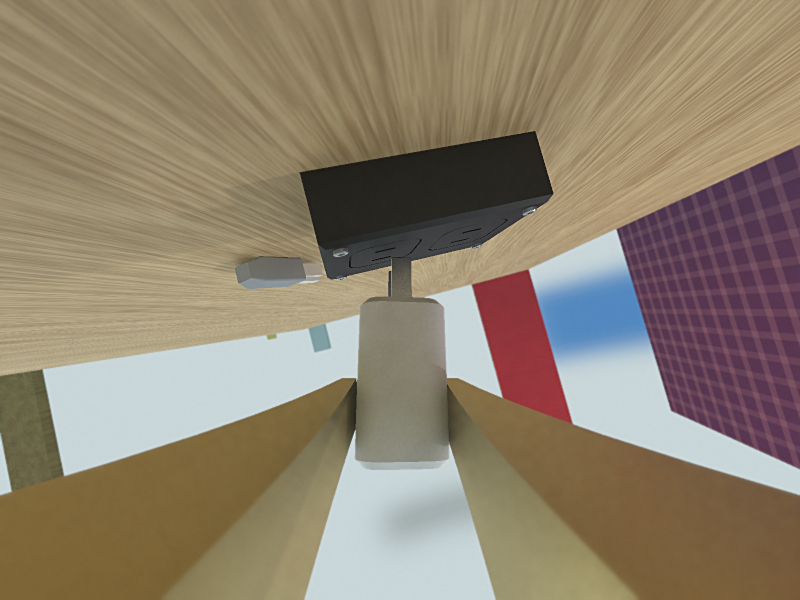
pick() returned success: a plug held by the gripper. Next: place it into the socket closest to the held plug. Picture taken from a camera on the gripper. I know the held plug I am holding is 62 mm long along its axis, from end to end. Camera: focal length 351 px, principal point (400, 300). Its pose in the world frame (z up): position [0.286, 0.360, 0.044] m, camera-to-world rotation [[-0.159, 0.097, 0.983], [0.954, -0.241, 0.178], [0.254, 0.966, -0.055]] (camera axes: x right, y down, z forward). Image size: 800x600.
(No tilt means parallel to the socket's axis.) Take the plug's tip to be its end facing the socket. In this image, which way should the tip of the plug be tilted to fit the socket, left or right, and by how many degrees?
Left, 14 degrees

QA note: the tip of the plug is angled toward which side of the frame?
Right

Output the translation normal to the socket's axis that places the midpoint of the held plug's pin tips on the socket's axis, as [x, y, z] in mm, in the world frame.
[-0.9, -4.6, 0.0]

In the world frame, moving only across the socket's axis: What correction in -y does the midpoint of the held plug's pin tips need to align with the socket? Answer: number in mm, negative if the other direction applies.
4.6

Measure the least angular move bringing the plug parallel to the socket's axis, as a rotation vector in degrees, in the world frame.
[-16, 11, 0]

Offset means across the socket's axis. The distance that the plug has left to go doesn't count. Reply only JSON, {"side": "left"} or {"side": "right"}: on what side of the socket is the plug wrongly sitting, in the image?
{"side": "right"}

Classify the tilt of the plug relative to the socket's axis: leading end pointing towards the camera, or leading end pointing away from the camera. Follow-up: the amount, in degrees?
14 degrees away

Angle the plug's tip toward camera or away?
toward

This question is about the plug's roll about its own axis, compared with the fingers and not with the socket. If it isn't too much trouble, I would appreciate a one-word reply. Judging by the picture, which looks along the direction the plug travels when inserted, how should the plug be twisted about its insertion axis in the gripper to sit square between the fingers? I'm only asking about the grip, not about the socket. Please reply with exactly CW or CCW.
CCW

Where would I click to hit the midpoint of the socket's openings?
(383, 254)

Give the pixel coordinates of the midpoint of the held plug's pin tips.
(399, 265)

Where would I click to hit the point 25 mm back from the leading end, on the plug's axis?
(399, 337)

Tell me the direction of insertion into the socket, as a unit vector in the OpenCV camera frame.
[-0.25, -0.97, 0.05]

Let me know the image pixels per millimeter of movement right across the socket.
2.9

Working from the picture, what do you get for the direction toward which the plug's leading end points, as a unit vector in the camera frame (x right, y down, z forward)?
[0.00, -0.96, 0.28]

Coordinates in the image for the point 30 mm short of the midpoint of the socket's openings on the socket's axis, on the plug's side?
(405, 340)

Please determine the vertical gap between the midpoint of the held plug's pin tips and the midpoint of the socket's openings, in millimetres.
4.6

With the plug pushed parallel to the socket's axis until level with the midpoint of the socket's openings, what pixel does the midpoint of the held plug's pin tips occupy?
(395, 252)

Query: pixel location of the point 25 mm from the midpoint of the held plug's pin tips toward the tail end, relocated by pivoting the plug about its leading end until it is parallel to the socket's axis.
(417, 335)
